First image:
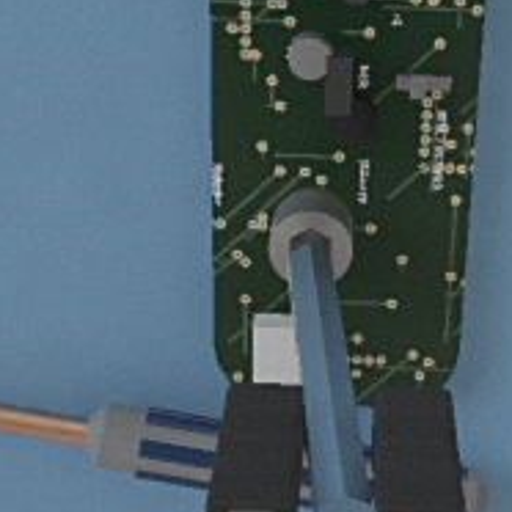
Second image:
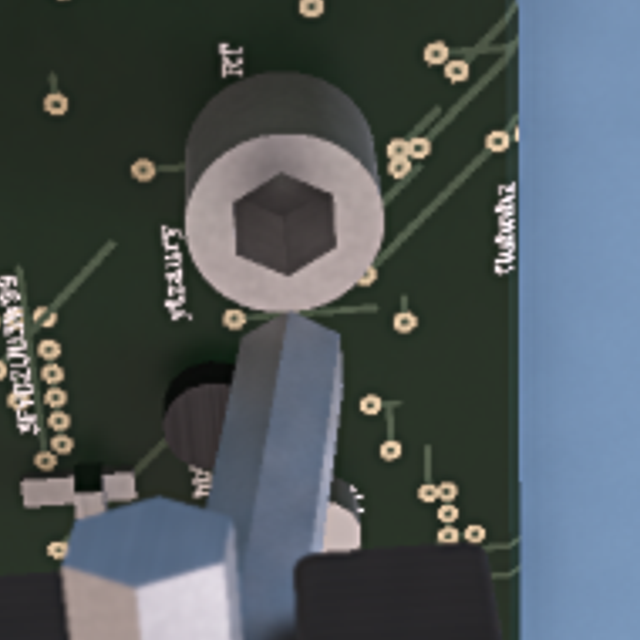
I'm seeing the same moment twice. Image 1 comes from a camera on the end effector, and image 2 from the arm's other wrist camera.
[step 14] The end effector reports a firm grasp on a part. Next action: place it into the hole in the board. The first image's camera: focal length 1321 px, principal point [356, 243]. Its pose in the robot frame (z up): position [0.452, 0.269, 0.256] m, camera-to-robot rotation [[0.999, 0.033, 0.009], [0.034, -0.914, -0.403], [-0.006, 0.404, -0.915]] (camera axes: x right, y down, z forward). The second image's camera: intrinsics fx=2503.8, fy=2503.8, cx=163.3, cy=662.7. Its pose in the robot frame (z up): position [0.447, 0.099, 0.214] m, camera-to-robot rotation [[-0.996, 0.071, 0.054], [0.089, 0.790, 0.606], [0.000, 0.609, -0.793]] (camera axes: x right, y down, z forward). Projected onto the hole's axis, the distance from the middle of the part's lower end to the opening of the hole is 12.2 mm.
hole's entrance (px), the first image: [310, 249]
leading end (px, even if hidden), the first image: [308, 262]
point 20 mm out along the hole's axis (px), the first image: [305, 304]
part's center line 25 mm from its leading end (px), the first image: [321, 353]
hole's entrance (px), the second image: [284, 225]
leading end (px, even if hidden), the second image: [292, 358]
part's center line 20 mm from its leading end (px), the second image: [268, 505]
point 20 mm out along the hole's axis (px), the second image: [296, 375]
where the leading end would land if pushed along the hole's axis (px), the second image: [285, 269]
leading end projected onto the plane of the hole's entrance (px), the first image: [311, 230]

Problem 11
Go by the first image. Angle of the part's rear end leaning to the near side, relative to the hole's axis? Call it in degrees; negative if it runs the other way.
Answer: -5

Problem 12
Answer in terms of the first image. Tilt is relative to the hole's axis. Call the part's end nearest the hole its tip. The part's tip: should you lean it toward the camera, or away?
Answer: away

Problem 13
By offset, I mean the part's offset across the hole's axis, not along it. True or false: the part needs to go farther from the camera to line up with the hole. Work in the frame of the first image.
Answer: True

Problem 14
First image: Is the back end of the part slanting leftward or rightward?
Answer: It slants rightward.
